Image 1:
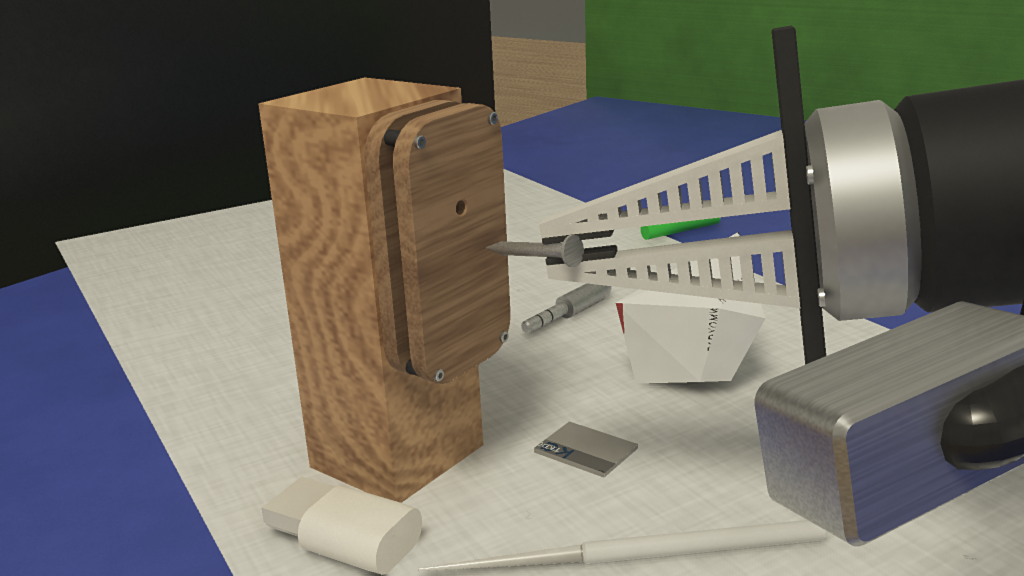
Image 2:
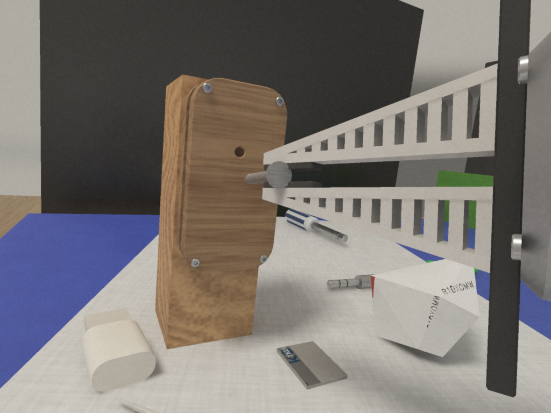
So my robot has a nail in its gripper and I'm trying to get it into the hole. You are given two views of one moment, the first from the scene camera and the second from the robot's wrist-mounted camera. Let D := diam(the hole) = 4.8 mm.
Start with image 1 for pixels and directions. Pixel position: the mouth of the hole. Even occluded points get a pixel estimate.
(461, 207)
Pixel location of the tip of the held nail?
(486, 247)
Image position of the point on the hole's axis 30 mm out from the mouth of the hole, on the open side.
(537, 222)
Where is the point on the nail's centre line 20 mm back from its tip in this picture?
(534, 249)
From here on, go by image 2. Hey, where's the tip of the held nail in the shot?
(244, 179)
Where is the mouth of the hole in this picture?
(240, 152)
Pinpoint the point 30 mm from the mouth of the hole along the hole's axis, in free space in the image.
(267, 155)
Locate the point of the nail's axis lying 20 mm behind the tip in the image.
(262, 177)
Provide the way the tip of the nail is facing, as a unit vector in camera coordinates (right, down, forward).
[-0.43, -0.02, 0.90]
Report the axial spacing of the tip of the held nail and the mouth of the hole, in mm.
10 mm
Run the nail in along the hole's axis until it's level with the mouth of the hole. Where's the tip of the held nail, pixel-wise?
(237, 177)
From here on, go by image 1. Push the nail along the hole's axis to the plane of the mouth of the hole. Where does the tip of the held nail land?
(463, 242)
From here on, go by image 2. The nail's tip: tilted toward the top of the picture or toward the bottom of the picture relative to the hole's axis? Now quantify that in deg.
down, 9.2°
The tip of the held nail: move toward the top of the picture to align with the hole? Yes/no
yes
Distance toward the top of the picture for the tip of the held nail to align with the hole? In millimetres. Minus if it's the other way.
12
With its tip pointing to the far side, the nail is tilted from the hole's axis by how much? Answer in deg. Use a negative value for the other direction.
3.6
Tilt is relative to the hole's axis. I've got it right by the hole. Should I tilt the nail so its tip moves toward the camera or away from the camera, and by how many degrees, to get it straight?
Tip toward the camera, 3.6°
